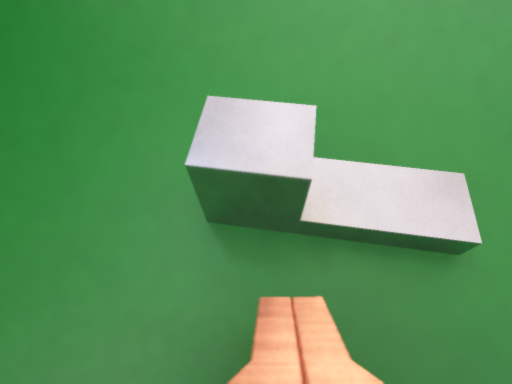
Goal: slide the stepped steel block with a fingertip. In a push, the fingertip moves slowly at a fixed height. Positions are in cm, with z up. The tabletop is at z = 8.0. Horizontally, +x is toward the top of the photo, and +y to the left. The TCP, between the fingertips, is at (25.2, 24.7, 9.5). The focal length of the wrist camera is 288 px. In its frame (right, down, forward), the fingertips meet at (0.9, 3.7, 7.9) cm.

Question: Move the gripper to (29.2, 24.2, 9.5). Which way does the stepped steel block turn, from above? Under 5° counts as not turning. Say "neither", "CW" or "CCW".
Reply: neither

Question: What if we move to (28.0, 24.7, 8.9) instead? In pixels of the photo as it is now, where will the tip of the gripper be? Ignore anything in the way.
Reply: (283, 238)
